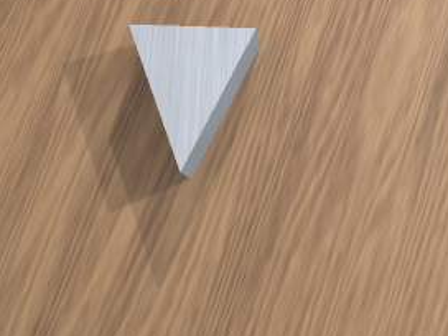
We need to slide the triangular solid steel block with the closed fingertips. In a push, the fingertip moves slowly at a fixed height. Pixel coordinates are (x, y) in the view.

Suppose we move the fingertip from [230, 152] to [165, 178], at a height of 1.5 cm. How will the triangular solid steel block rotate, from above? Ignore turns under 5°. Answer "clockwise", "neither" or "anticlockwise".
clockwise
